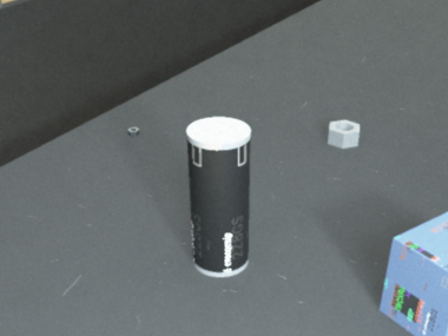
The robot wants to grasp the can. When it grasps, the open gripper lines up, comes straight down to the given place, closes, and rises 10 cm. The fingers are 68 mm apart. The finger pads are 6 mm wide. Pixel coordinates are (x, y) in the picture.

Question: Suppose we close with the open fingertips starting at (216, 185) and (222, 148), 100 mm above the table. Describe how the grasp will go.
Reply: It's held firmly, and lifts cleanly.
